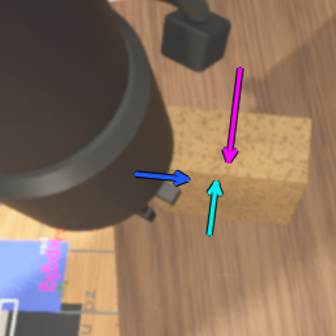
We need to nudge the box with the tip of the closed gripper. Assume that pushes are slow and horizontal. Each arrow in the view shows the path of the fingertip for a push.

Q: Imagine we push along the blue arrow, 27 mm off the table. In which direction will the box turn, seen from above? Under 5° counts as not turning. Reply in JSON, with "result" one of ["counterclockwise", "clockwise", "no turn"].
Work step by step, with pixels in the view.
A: The push goes from [136, 174] to [186, 179].
In the view, it goes mostly right.
The center of mass is at [226, 172]. Projected to the push's height, it's at [227, 183].
The push's line passes through the center of mass.
Pushing right, through the center of mass, slides it with almost no turn.
Answer: {"result": "no turn"}
